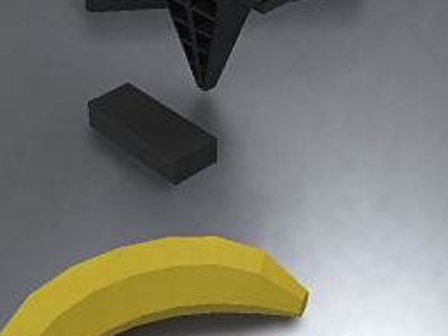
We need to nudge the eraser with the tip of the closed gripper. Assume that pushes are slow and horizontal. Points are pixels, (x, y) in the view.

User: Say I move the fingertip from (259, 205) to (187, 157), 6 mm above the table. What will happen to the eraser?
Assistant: It slides along with almost no turn.
